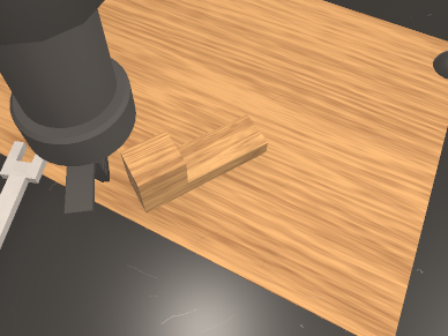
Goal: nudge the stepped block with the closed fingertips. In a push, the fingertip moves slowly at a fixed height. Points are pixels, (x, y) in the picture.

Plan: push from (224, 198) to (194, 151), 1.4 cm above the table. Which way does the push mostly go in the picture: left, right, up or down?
up

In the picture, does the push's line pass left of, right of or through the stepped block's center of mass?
Right of it

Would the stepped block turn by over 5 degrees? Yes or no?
Yes
